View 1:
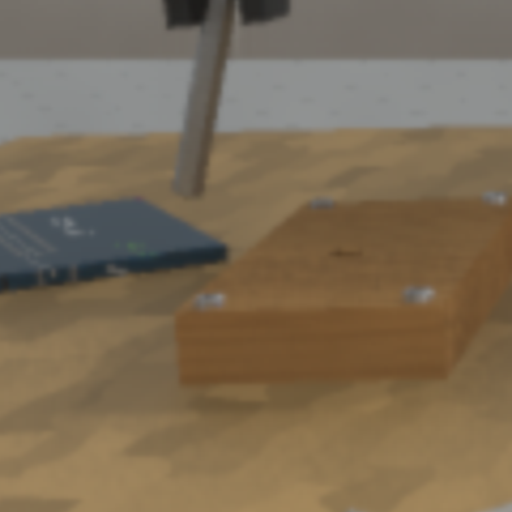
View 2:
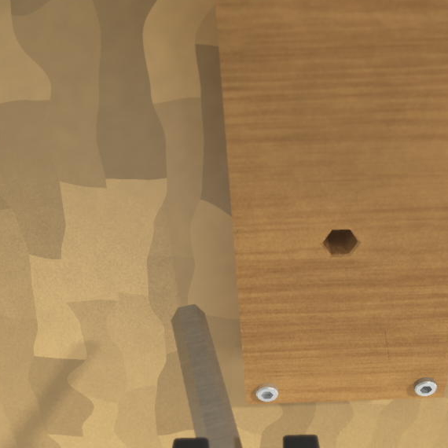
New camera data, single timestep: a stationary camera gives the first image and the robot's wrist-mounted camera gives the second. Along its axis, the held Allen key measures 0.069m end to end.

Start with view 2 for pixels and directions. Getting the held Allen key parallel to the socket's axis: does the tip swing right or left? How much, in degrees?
15° right

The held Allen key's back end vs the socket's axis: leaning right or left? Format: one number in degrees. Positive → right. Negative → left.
15

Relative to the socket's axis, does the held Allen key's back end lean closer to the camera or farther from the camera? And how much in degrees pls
0°

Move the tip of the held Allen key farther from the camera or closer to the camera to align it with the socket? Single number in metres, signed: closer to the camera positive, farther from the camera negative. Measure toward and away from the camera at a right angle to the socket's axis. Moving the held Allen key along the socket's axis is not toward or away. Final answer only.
0.0056

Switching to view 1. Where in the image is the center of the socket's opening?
(346, 252)

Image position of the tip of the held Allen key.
(186, 195)

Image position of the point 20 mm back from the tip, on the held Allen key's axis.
(203, 100)

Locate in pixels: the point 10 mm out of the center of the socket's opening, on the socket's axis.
(342, 204)

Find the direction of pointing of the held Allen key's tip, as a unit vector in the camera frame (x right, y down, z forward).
[-0.19, 0.97, 0.17]

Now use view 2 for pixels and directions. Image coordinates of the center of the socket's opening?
(340, 243)

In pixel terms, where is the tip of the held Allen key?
(187, 315)

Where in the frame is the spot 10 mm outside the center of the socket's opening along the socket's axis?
(346, 274)

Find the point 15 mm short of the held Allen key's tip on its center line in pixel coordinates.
(201, 373)

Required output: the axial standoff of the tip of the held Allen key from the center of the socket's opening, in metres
0.0141

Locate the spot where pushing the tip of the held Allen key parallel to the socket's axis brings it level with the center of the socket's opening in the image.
(193, 268)

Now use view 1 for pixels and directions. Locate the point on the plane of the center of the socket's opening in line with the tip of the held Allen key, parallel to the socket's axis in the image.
(192, 262)

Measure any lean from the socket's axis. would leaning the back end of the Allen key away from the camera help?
yes

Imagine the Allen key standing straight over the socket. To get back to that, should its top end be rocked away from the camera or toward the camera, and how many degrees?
Away from the camera, 3 degrees.
